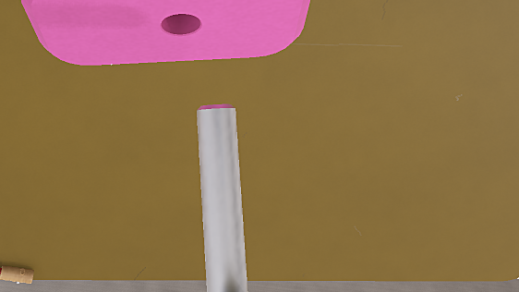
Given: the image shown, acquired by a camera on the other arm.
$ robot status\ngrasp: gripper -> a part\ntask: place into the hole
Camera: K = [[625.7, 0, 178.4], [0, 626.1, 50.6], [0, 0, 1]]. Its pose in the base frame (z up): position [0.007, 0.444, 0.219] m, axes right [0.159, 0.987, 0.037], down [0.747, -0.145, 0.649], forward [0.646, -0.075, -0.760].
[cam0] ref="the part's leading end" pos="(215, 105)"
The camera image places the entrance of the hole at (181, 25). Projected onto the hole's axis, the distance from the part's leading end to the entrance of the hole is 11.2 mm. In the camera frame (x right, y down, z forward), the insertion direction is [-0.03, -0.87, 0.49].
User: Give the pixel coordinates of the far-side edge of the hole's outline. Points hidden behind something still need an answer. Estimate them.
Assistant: (181, 35)

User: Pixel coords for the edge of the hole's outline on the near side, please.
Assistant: (179, 14)

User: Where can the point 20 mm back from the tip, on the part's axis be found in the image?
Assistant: (225, 259)

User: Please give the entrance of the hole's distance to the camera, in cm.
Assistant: 8.7 cm

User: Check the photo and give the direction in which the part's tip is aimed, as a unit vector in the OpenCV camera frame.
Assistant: [-0.05, -0.99, 0.15]

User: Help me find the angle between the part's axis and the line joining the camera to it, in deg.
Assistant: 87°

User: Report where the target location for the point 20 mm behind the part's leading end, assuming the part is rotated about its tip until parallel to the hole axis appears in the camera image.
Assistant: (226, 259)

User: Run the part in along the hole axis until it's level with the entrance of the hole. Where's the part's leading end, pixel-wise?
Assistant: (210, 34)

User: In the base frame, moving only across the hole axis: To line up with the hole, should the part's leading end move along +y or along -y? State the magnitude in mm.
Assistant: -y, 4 mm

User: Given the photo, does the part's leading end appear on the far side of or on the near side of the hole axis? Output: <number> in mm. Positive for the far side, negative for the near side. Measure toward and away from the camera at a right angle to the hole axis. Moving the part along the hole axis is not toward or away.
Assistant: 3

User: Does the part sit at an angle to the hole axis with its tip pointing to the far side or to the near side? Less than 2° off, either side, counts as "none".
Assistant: near side

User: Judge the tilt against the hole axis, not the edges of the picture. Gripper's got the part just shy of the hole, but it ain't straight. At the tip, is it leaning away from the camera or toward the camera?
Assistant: Toward

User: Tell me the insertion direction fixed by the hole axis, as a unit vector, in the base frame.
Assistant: [-0.34, 0.06, -0.94]

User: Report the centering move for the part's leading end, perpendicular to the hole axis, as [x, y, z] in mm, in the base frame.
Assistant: [-3.1, -3.9, 0.9]

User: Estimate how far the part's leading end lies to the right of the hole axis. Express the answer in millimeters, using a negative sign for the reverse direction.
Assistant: 4

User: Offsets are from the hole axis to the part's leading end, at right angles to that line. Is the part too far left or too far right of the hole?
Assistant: right

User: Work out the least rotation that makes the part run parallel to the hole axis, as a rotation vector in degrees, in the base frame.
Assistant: [-2, -21, -1]

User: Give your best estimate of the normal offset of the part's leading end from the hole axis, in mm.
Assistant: 5 mm

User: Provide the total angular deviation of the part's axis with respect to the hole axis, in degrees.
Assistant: 21°
